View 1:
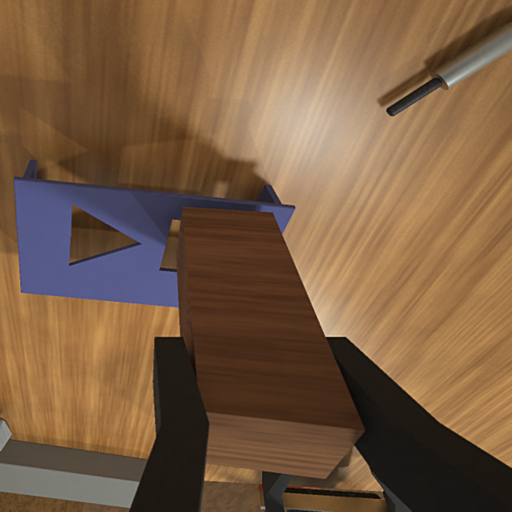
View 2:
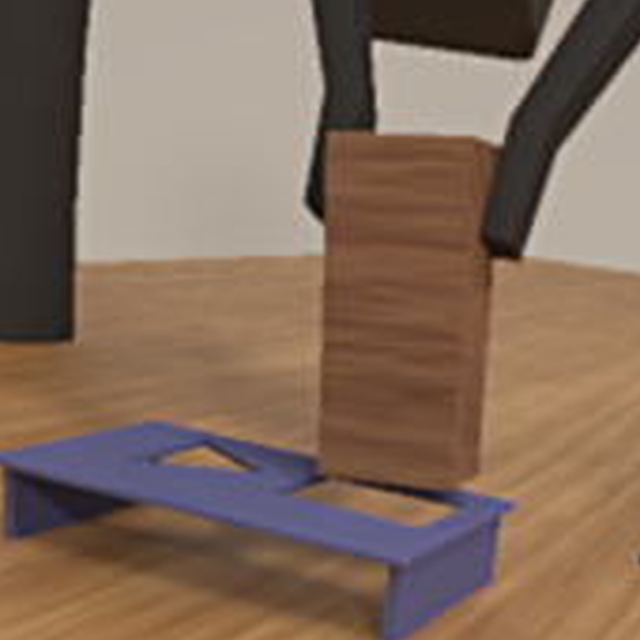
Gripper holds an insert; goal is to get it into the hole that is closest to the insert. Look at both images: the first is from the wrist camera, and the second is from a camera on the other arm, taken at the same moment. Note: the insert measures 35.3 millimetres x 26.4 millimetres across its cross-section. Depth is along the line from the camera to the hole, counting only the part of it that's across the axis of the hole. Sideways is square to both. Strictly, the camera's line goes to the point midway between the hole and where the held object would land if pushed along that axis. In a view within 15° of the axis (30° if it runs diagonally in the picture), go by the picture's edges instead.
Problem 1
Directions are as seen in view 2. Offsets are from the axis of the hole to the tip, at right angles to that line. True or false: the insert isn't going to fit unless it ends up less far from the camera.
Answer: True

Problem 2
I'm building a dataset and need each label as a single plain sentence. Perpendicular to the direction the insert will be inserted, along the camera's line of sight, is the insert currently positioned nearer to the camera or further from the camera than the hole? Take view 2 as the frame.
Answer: It is positioned further from the camera.

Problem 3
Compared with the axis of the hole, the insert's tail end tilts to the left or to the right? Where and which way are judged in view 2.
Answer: Left

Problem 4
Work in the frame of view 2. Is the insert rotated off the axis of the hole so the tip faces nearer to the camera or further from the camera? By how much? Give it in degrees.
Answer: Nearer, 3 degrees

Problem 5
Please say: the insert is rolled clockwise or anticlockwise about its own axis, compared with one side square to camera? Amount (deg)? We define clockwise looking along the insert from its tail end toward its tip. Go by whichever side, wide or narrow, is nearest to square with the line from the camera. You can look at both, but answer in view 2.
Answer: Clockwise, 19 degrees

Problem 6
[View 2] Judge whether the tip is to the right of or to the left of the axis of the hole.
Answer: Right

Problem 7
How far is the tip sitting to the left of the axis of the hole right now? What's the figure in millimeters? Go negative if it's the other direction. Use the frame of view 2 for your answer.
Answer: -6.2

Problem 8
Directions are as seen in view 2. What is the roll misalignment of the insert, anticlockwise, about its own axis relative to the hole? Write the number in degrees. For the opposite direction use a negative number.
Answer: 6
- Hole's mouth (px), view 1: [209, 250]
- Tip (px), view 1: [221, 234]
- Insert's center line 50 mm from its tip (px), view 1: [243, 337]
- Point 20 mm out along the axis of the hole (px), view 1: [218, 285]
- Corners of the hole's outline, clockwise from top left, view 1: [172, 219], [265, 228], [242, 278], [159, 270]
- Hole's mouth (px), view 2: [372, 497]
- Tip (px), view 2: [399, 475]
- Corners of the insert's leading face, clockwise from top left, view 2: [317, 476], [354, 461], [478, 475], [450, 491]
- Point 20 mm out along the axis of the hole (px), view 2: [381, 418]
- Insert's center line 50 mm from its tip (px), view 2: [410, 273]
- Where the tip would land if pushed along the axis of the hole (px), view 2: [398, 489]
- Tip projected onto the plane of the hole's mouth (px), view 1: [219, 229]

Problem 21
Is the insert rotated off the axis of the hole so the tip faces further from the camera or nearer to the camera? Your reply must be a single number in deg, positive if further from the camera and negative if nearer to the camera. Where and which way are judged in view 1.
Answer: 3

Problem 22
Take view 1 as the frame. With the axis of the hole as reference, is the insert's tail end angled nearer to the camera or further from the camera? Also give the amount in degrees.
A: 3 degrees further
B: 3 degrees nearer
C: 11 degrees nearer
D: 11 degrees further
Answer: B

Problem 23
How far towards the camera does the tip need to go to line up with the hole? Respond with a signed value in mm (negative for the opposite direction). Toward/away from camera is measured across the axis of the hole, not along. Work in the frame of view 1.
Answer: -11.3

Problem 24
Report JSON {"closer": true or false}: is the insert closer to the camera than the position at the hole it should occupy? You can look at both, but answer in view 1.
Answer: {"closer": true}
